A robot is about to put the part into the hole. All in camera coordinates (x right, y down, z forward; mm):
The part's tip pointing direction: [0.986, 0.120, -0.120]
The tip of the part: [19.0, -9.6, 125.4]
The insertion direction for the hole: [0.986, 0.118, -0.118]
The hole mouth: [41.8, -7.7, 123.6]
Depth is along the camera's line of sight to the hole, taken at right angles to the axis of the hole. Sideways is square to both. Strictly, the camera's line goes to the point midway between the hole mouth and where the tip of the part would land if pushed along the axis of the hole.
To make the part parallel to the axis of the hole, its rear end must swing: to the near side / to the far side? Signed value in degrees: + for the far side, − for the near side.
0

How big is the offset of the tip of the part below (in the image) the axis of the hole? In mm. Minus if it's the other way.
0.7

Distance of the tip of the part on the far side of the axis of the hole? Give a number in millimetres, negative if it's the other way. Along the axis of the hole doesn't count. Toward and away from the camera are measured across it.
-0.9

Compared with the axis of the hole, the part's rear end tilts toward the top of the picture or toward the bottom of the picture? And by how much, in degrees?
0°
